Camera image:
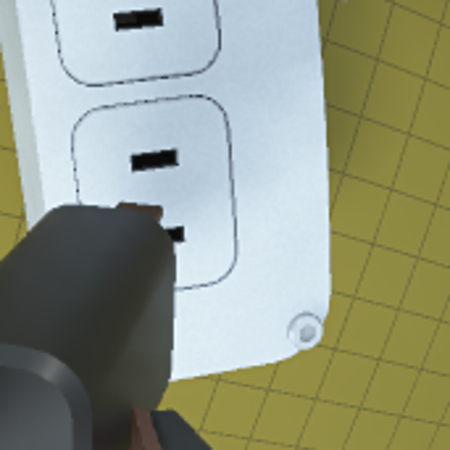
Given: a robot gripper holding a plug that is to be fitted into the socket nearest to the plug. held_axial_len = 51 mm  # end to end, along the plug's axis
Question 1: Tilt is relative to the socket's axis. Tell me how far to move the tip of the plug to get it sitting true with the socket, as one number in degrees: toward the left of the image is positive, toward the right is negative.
28°

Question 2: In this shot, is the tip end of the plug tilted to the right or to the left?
It's tilted to the right.

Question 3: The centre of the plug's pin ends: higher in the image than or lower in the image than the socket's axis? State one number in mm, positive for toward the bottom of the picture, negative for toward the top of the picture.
4.0

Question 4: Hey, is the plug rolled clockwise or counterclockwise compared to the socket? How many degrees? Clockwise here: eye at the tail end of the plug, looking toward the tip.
Clockwise, 6°

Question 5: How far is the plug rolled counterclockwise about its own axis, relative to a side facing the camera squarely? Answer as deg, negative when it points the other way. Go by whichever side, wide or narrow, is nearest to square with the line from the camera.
29

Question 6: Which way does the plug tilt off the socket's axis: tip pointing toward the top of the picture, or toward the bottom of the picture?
Up
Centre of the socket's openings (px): [158, 199]
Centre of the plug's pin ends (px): [141, 249]
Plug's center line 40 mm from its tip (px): [41, 405]
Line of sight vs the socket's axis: 19°
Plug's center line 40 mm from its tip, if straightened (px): [232, 360]
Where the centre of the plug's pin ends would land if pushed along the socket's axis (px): [120, 223]
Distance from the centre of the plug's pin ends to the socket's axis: 7.2 mm
